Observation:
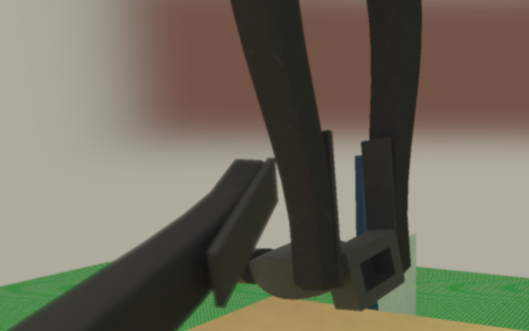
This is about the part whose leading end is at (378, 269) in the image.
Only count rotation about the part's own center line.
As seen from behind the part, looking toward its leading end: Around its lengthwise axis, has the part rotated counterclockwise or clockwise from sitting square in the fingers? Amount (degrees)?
15 degrees clockwise
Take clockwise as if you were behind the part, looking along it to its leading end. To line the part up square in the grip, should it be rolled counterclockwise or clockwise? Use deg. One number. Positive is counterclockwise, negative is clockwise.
15
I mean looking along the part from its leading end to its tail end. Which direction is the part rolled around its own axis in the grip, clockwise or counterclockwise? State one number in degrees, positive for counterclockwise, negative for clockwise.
15
